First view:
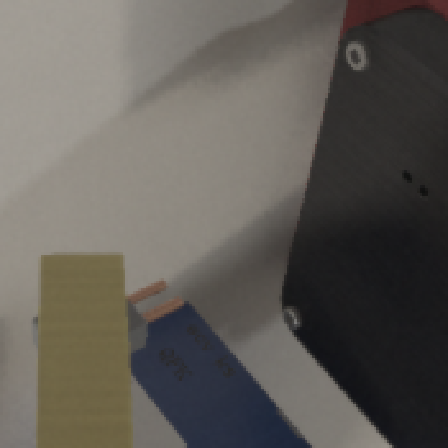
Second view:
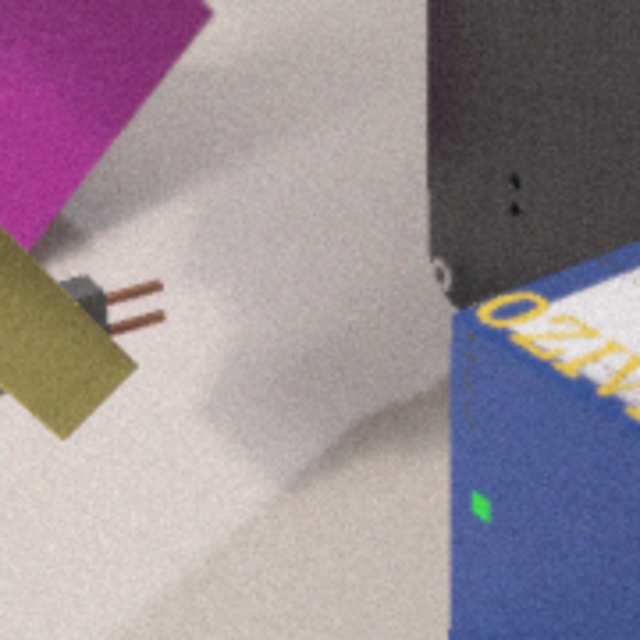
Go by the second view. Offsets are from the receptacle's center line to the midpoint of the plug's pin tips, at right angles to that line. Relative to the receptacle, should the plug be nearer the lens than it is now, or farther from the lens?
Nearer
